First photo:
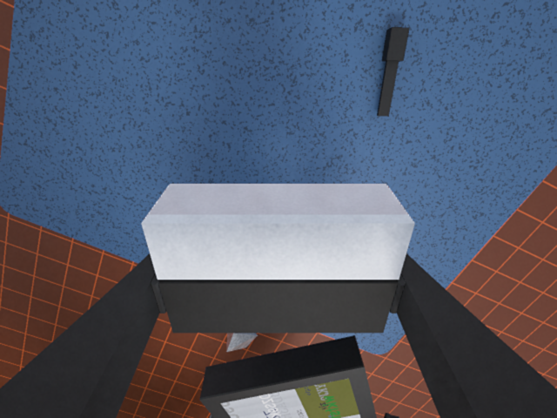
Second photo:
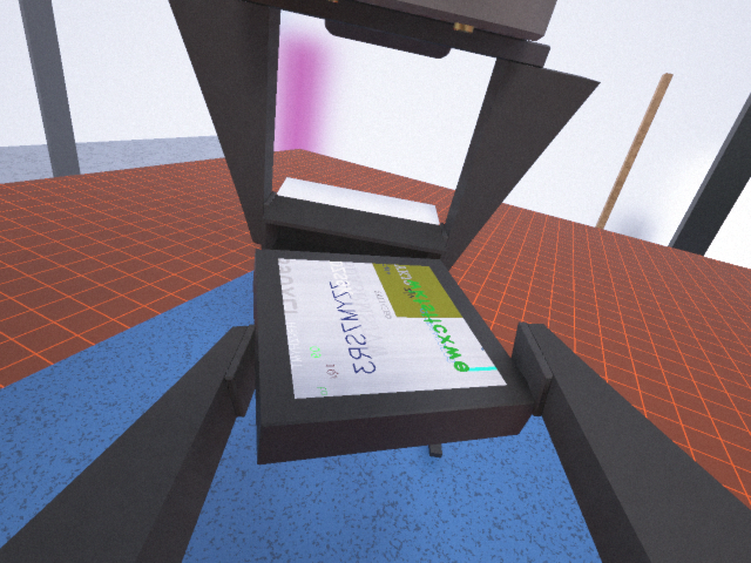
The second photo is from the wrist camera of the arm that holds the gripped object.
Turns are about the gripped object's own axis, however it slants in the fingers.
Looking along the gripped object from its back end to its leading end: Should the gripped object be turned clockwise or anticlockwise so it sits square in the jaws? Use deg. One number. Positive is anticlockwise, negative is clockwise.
15
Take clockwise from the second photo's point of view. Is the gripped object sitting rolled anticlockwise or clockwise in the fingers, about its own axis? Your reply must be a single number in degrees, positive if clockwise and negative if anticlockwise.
15
